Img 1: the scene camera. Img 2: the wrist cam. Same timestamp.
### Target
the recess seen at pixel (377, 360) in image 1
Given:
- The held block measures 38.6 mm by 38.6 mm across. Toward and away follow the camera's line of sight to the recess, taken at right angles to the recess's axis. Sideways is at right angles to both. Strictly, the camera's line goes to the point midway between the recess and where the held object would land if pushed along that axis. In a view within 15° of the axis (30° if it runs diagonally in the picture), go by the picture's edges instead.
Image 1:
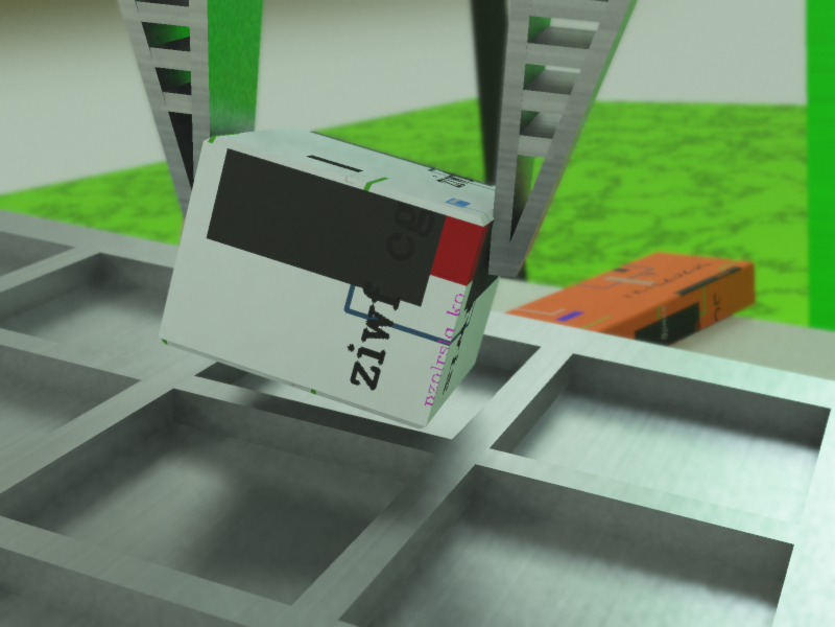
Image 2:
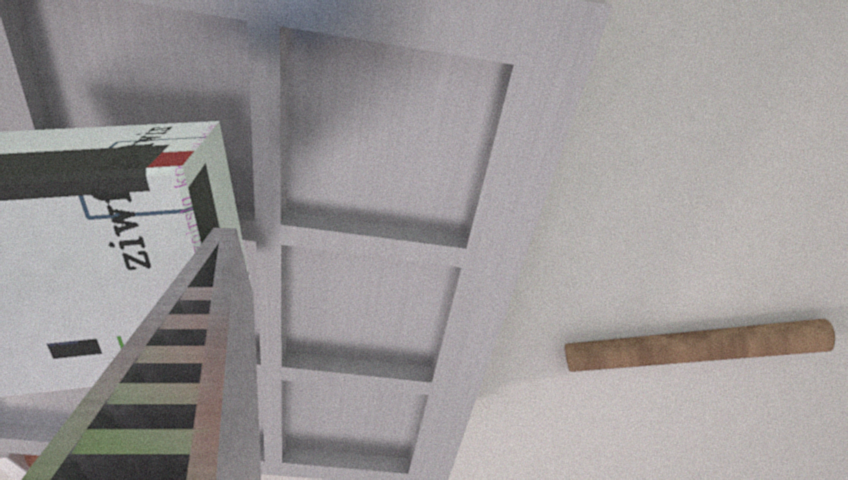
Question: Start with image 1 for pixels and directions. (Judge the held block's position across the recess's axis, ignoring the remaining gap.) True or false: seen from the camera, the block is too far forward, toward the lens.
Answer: True
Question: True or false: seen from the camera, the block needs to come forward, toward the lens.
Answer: False
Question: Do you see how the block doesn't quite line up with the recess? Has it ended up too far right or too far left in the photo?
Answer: It's ended up too far left.
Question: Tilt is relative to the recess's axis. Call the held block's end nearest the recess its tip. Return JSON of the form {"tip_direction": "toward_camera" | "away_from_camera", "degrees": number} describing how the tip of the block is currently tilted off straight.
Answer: {"tip_direction": "toward_camera", "degrees": 6}
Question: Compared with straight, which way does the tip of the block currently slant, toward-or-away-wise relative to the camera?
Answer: Toward the camera
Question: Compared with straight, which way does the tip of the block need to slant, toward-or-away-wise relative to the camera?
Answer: Away from the camera
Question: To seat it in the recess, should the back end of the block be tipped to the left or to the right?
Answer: left
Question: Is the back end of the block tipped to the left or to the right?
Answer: right
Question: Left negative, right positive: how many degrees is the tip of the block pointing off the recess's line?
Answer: -11°
